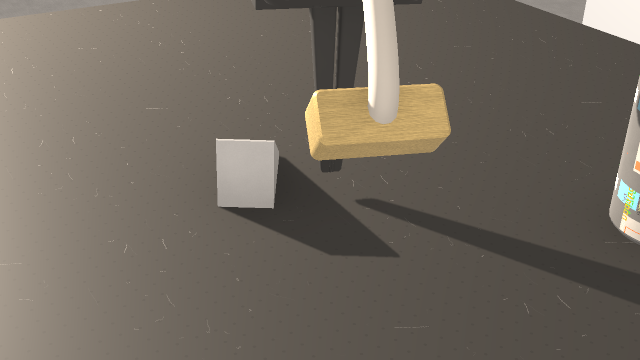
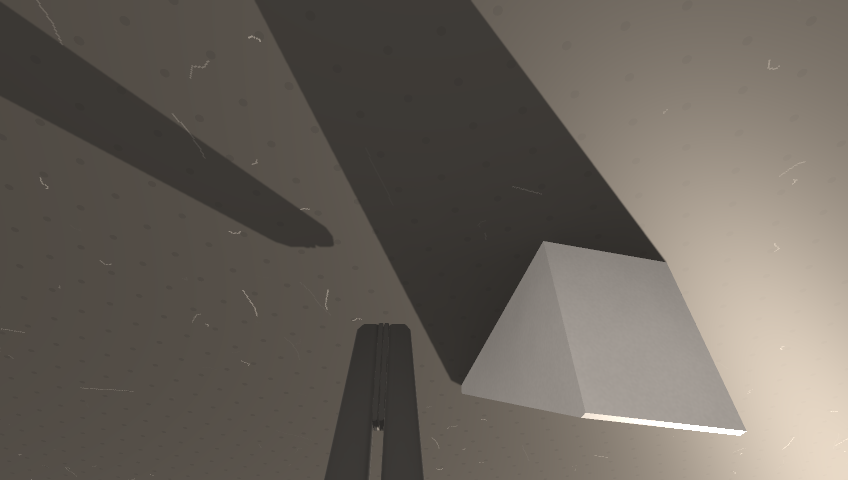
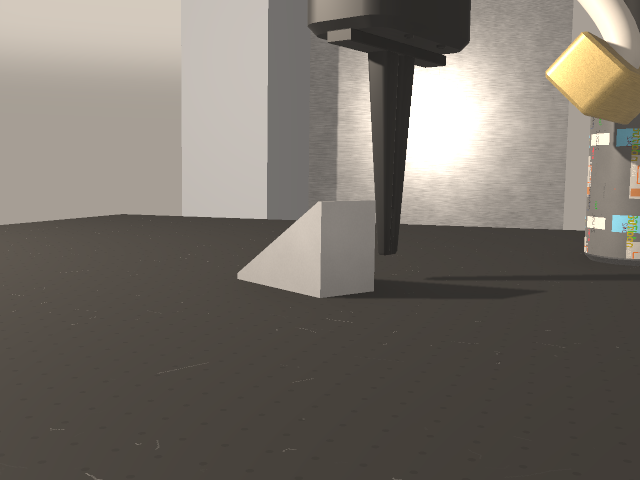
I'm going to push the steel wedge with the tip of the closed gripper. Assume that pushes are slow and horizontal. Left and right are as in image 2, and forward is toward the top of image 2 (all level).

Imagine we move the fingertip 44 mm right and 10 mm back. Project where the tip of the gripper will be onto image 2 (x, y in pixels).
(554, 351)

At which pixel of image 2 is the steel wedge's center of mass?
(575, 358)

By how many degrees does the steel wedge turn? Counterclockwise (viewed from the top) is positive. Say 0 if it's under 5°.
0

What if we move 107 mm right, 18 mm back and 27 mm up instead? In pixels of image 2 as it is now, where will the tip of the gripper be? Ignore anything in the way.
(832, 465)

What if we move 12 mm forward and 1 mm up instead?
(381, 303)
